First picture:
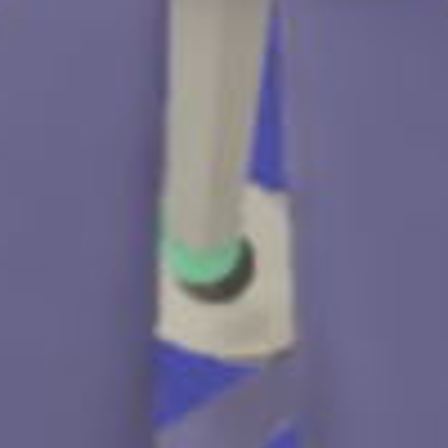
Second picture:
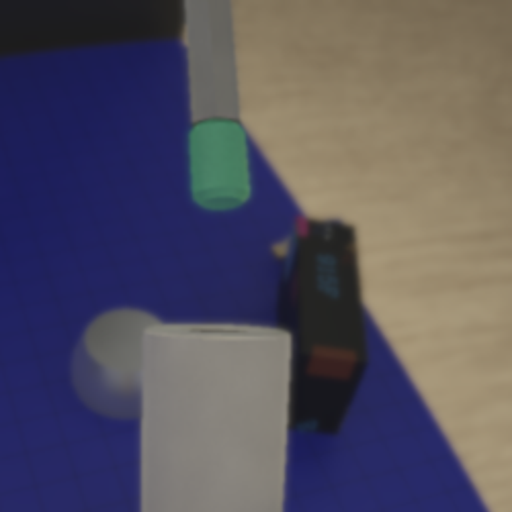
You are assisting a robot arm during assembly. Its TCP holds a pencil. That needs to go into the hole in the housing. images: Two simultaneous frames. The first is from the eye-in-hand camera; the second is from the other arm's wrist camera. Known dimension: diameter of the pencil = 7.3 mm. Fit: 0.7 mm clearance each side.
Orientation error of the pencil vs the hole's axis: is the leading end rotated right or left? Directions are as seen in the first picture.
Left

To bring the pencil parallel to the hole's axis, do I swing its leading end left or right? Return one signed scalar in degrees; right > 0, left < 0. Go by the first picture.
10
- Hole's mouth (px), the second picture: (217, 329)
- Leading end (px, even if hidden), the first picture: (201, 248)
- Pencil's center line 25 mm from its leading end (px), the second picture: (210, 36)
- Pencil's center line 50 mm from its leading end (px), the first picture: (214, 63)
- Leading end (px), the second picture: (221, 203)

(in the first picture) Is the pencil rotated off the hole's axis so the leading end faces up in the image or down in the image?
Down
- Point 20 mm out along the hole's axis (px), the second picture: (221, 173)
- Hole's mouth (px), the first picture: (214, 264)
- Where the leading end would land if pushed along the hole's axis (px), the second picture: (218, 328)

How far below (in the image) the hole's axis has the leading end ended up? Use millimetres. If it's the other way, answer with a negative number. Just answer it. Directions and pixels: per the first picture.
-0.6
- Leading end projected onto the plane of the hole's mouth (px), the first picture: (226, 258)
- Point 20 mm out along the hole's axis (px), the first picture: (181, 252)
